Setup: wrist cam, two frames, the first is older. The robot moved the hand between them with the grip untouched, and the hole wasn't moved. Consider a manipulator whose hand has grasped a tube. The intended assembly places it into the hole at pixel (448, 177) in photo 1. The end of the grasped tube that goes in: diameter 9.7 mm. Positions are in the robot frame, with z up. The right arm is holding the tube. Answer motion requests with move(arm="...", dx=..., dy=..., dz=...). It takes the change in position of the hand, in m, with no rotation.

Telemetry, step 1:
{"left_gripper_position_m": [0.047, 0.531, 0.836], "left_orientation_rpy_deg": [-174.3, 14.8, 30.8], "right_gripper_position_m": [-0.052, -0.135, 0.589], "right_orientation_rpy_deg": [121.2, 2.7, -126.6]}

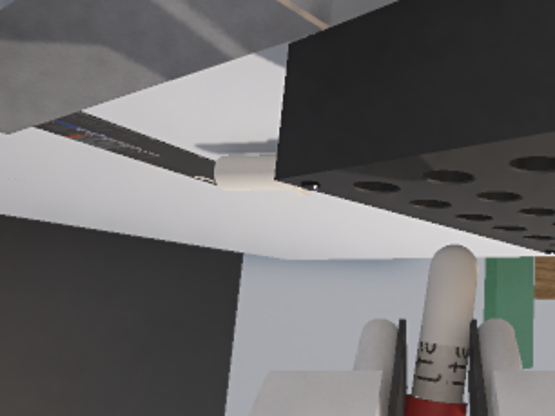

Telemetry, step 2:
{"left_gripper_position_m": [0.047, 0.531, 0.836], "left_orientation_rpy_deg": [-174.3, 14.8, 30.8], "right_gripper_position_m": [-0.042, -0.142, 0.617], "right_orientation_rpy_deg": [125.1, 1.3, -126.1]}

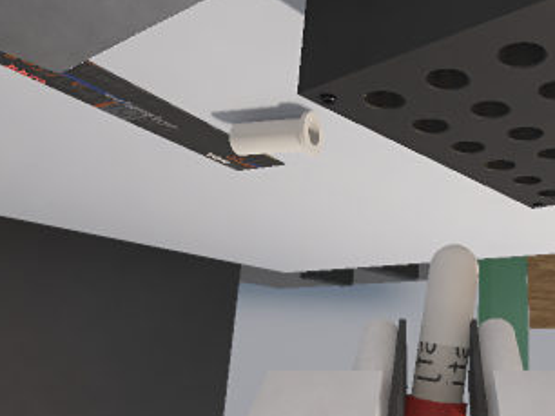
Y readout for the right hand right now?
-0.142 m
